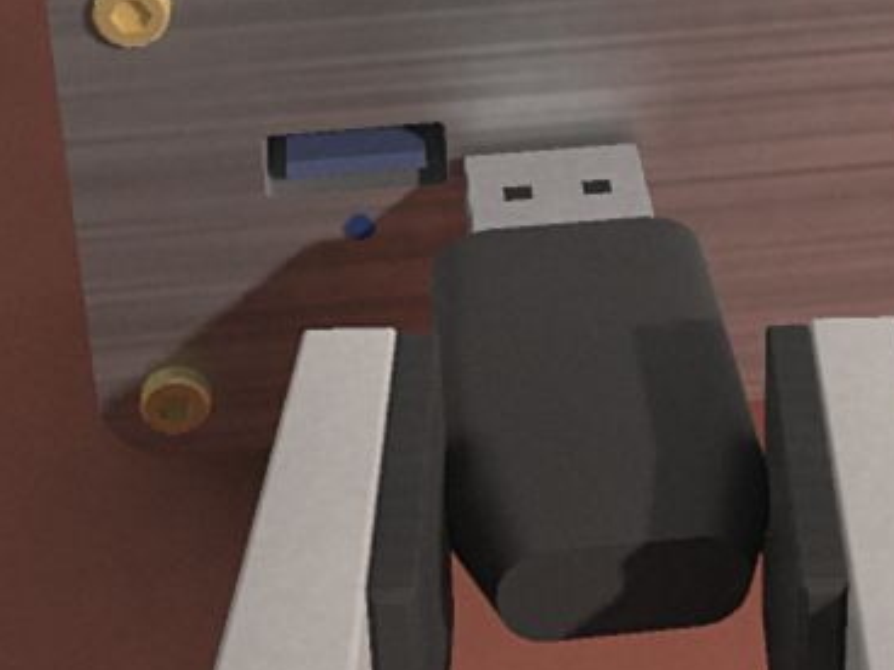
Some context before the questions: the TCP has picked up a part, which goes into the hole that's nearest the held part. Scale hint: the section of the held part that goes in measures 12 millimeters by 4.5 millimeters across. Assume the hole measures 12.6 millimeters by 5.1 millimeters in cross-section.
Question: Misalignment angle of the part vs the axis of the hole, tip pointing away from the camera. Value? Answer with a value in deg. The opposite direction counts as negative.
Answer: 4

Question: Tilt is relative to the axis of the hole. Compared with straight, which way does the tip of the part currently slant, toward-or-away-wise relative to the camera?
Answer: Away from the camera

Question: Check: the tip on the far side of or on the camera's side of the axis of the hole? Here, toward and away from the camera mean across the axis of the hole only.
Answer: Far side

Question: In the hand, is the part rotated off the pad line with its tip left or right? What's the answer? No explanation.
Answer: Left

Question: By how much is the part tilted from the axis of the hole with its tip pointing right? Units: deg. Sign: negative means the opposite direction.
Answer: 0

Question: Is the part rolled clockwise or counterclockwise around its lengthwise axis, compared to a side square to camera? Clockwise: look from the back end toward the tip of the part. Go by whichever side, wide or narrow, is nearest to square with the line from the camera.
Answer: Clockwise

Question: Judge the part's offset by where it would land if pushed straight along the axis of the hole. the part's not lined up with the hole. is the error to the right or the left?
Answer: to the right

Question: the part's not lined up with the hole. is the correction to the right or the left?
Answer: to the left
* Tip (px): (550, 177)
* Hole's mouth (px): (355, 160)
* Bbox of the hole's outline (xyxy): [261, 121, 448, 199]
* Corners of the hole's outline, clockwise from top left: (261, 136), (445, 121), (448, 183), (266, 199)
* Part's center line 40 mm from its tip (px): (619, 560)
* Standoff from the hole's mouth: 0.001 m
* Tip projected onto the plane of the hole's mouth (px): (549, 167)
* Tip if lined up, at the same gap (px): (356, 169)
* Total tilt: 4°
